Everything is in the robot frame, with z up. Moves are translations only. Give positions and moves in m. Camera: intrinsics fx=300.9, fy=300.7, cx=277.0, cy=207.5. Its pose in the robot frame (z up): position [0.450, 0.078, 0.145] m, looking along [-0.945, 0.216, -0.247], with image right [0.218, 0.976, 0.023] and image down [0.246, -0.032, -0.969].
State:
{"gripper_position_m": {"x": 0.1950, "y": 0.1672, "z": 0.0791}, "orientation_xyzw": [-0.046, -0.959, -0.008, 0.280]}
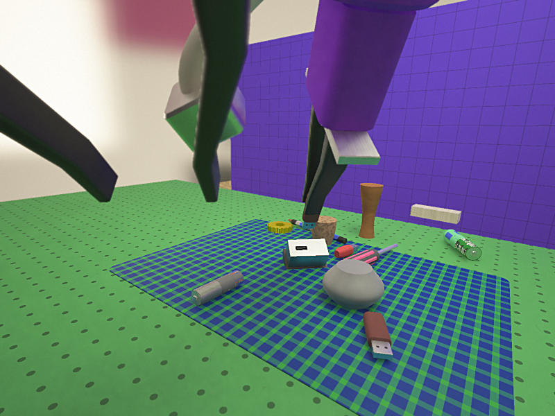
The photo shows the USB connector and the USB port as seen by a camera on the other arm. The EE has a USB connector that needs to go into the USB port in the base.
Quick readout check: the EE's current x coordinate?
0.1950 m

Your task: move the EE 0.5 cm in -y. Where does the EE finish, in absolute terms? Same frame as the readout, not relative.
{"x": 0.1950, "y": 0.1622, "z": 0.0791}
